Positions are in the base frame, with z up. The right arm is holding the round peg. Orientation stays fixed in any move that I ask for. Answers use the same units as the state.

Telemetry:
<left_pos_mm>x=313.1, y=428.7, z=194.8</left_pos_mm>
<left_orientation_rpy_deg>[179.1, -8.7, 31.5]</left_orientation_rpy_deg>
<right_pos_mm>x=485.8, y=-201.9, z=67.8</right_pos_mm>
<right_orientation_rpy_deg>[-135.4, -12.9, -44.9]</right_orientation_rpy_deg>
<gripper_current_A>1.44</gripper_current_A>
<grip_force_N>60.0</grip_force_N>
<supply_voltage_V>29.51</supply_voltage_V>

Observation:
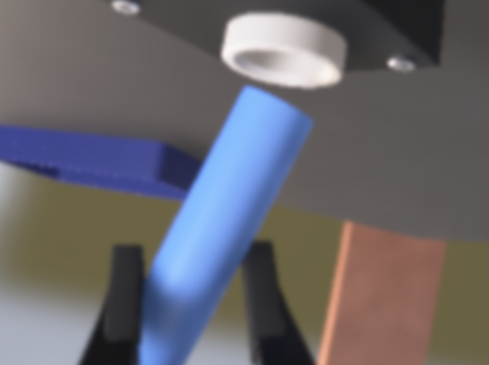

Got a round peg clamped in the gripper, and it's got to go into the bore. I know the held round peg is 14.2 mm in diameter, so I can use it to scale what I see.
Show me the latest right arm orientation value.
[-135.4, -12.9, -44.9]

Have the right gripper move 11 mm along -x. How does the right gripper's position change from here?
x=-11.0, y=0.0, z=0.0
